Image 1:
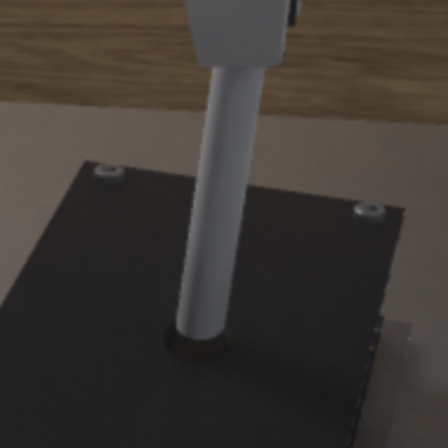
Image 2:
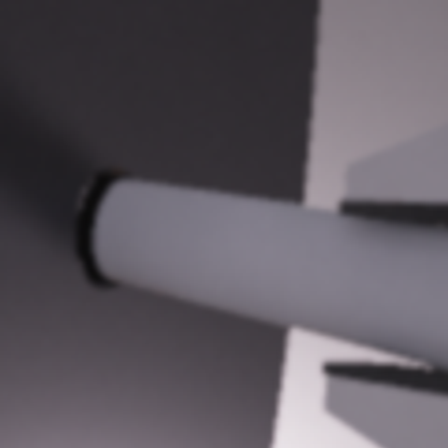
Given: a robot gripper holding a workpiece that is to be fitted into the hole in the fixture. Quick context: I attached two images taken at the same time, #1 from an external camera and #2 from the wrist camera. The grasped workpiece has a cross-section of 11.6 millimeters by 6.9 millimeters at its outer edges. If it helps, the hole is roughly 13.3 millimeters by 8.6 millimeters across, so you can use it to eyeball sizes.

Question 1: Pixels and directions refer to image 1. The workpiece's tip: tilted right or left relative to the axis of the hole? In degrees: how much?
left, 1 degree
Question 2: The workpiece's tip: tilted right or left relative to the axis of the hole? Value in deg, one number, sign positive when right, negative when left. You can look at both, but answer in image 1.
-1
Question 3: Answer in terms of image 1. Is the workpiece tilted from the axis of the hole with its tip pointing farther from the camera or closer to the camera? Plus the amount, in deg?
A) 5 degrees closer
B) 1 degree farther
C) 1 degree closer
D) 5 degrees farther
A
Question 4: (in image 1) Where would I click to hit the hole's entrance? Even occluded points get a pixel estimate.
x=197, y=339
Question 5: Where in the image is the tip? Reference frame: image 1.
x=200, y=323
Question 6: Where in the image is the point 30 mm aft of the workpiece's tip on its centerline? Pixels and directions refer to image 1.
x=229, y=128
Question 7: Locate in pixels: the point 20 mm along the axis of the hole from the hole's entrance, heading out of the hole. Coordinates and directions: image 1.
x=214, y=217
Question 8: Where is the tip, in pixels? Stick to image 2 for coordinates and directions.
x=121, y=230
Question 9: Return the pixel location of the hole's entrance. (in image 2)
x=109, y=228
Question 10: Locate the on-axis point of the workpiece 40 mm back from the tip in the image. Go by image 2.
x=357, y=279
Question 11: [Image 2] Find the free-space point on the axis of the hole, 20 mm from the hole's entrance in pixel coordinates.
x=213, y=233
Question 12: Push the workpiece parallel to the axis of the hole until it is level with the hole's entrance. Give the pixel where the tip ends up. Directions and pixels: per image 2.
x=108, y=229
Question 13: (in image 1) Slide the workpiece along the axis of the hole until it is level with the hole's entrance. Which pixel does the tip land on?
x=198, y=338
